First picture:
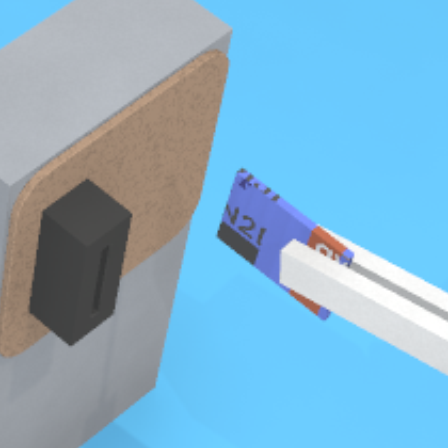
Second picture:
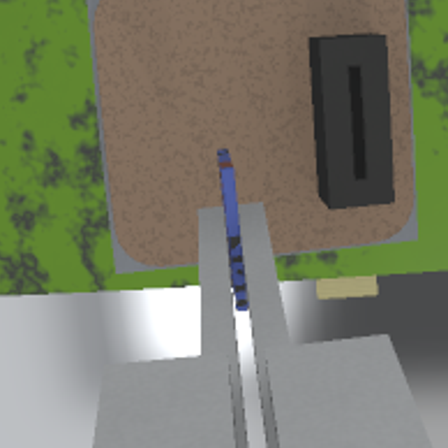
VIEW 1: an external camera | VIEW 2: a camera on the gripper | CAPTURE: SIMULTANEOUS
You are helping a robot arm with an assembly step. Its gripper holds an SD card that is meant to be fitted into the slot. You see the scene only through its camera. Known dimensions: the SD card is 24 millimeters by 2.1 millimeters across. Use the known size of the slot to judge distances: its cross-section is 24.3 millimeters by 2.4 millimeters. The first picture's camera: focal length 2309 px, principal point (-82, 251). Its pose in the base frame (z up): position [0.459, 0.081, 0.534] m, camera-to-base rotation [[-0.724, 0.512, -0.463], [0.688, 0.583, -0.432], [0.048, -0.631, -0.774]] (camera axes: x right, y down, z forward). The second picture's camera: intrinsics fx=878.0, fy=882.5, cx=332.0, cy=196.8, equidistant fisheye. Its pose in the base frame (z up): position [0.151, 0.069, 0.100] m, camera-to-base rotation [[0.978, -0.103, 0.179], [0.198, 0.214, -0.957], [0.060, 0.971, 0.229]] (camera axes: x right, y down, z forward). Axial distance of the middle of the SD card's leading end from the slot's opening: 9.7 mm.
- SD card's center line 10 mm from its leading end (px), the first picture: (262, 228)
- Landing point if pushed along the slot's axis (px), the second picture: (224, 198)
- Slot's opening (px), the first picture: (100, 281)
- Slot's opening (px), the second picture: (358, 123)
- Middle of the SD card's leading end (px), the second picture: (228, 208)
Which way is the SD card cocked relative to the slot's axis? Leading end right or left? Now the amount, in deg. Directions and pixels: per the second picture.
Right, 3°
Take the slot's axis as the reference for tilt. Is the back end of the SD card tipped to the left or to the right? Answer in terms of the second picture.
left
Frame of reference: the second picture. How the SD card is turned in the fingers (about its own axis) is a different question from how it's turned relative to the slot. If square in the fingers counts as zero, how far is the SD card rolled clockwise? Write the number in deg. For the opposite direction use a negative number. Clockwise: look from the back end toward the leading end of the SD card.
0
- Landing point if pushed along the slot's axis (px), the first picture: (196, 178)
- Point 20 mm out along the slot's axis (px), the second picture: (381, 137)
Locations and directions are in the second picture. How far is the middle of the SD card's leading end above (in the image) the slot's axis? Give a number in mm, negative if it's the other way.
-15.0
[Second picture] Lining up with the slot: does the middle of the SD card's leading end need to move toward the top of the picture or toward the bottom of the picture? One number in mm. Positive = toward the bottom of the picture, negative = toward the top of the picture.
-15.0
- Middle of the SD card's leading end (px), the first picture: (228, 202)
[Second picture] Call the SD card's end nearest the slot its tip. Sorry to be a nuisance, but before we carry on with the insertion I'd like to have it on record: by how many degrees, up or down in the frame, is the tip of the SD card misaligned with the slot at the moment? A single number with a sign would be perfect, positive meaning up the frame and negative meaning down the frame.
-4°
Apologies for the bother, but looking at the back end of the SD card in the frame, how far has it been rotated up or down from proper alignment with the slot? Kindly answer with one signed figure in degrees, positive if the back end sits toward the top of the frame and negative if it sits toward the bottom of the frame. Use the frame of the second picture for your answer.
+4°
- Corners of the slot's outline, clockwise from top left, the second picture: (349, 66), (360, 65), (366, 178), (355, 179)
